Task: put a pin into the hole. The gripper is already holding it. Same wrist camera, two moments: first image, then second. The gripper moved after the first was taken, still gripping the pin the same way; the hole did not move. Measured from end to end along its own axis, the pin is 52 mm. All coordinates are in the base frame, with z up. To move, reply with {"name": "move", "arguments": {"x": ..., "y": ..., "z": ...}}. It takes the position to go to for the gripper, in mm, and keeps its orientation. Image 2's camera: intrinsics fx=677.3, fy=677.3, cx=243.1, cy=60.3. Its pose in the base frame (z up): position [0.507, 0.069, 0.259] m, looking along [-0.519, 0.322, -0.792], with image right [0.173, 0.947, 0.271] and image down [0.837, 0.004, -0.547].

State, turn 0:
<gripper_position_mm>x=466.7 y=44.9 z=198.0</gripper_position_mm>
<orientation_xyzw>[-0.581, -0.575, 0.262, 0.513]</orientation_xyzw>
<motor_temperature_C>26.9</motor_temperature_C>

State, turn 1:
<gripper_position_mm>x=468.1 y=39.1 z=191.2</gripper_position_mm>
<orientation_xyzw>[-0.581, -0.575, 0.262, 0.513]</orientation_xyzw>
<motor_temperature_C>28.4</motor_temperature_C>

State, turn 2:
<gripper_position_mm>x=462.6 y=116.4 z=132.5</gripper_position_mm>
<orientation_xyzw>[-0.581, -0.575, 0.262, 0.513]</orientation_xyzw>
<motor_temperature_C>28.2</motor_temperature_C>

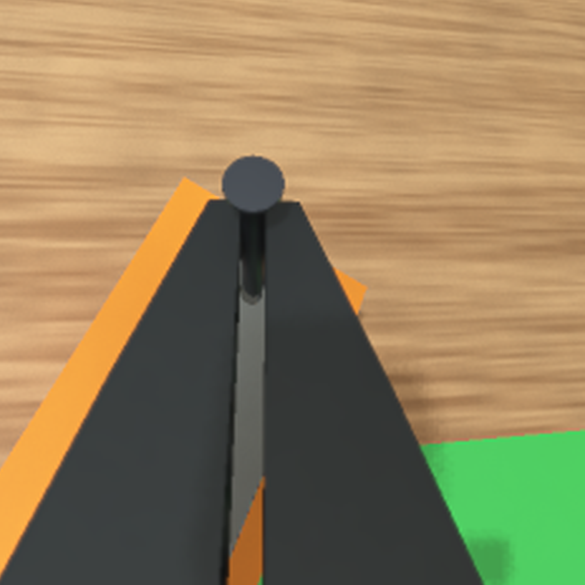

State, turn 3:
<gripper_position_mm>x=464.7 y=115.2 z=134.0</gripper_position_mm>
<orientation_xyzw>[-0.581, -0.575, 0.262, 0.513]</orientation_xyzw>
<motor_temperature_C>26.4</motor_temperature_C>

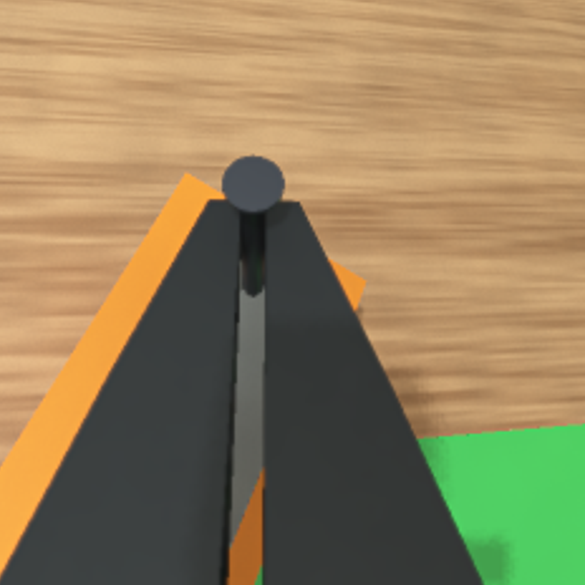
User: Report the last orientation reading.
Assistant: [-0.581, -0.575, 0.262, 0.513]
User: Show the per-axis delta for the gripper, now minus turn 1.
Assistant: x=-3.4 y=76.1 z=-57.2
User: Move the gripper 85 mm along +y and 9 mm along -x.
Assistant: {"name": "move", "arguments": {"x": 455.7, "y": 200.2, "z": 134.0}}
